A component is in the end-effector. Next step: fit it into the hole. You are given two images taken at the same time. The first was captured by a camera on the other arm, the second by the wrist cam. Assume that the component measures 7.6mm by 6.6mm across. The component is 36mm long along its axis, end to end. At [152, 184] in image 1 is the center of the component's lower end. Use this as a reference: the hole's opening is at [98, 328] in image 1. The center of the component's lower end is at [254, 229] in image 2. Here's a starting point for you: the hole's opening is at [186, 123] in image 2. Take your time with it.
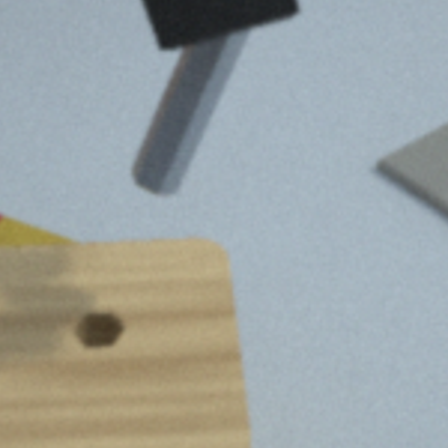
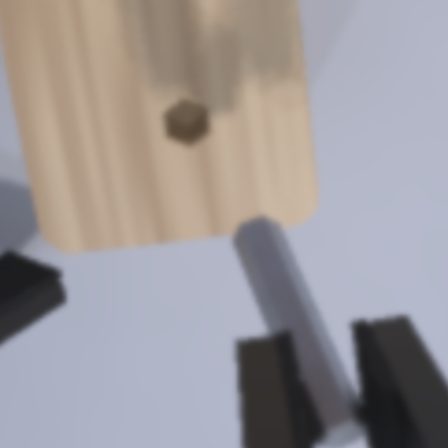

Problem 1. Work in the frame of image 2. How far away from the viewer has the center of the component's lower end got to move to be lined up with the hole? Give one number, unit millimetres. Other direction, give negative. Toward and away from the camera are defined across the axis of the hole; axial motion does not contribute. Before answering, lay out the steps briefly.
Image 2: tip at [254, 229], hole at [186, 123]
Image 1: tip at [152, 184], hole at [98, 328]
Let g be the gap along the axis, d the offset away from image 2's camera, and s the offset to the right in image 2
s ≈ 9.0 mm
In image 2 it looks 16.1 mm out along the axis: 0.39 g + 0.92 d - 0.06 s = 16.1
In image 1 it looks 19.9 mm out along the axis: 0.68 g - 0.11 d + 0.72 s = 19.9
Solving: g = 21.2 mm, d = 9.1 mm
=> -9.1
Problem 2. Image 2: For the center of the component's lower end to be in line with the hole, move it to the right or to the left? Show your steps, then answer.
Tip at [254, 229], hole at [186, 123]
Gap along the axis ≈ 21.1 mm
Pushed straight in, it lands at [245, 168]
Its miss has a component of 54.8 px to the right
Scale that way ≈ 6.1 px/mm
Offset = 54.8 / 6.1 = 9.0 mm
=> Left
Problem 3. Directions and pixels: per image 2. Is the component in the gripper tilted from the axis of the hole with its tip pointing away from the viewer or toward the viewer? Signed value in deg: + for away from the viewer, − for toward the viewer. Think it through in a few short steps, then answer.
Tip at [254, 229]
30 mm back along its center line: [326, 398]
If it were straight, that would be at [272, 346]
The difference has a component of 72.5 px away from the viewer
At about 6.16 px/mm, that's 72.5 / 6.16 = 11.8 mm
Its back end leans asin(11.8 / 30) = 23° that way, so its tip points toward the viewer
=> -23
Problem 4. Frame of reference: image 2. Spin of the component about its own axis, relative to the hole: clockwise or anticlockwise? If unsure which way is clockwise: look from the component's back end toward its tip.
Clockwise
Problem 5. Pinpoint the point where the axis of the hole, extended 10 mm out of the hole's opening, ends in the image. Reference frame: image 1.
[92, 282]
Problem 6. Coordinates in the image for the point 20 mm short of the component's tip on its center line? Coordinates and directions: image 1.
[205, 63]
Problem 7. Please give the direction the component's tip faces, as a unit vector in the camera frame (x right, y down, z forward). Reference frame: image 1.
[-0.39, 0.80, 0.45]
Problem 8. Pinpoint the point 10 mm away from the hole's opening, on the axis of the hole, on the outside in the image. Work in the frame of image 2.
[187, 148]
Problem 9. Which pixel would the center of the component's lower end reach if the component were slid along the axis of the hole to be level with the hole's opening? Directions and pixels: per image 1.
[157, 287]
